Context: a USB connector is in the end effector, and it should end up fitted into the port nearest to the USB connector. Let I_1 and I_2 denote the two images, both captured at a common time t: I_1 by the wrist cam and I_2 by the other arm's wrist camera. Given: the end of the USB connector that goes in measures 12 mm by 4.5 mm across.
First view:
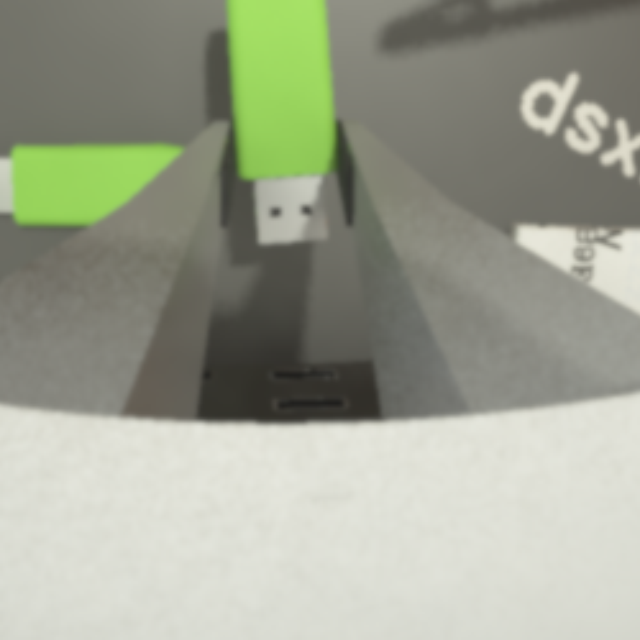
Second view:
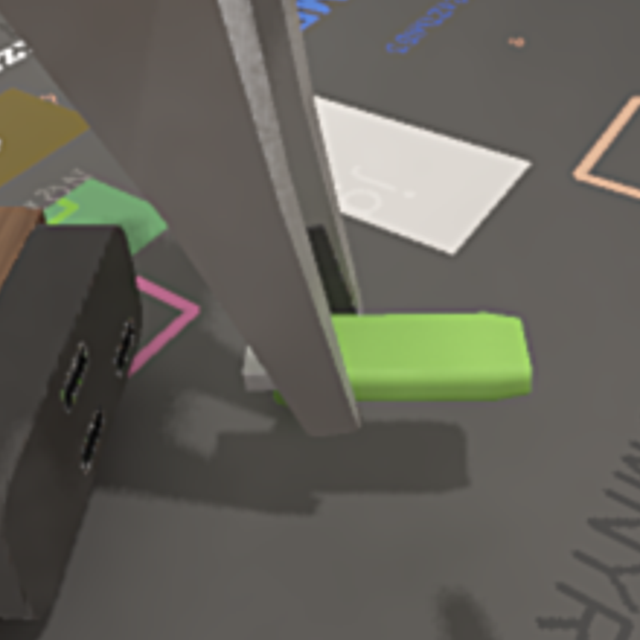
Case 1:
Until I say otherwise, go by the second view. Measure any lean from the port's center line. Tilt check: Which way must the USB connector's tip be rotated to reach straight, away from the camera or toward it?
The tip must be rotated 3° away from the camera.
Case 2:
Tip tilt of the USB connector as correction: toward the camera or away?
As correction, the tip should be tilted 3° away from the camera.
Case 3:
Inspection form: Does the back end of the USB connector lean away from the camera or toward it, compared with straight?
The back end leans 3° away from the camera.
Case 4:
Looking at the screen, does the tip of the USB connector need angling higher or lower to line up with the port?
Higher
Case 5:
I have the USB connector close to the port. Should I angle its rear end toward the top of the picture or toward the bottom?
Bottom
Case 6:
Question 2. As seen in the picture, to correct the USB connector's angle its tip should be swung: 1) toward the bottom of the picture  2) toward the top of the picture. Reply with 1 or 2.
2
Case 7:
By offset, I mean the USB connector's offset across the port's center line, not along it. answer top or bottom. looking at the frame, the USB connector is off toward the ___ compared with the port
top
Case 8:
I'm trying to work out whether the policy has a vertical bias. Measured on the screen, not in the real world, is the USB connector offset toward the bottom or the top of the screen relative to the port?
Top
